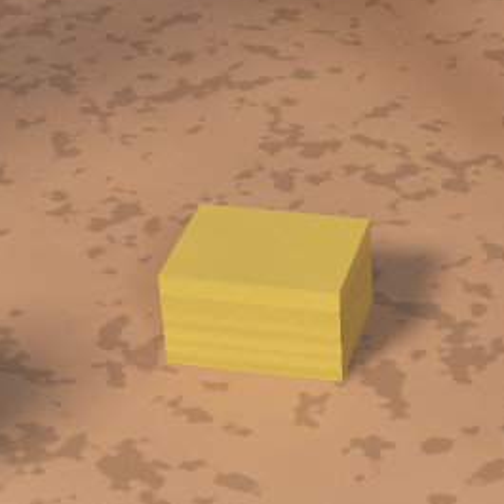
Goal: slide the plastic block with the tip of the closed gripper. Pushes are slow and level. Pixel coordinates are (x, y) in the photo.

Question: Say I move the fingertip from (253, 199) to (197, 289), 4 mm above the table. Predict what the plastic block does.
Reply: It slides, and turns counterclockwise by about 35° (seen from above).
